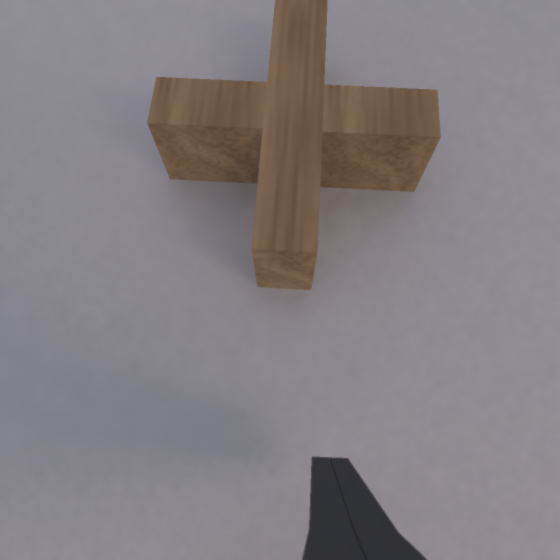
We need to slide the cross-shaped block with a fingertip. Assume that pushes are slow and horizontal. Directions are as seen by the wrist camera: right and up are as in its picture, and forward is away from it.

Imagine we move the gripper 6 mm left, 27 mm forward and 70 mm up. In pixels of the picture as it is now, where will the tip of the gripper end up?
(296, 204)

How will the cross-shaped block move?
It slides along with almost no turn.

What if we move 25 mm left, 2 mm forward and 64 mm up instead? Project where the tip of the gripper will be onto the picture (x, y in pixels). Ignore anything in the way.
(223, 212)
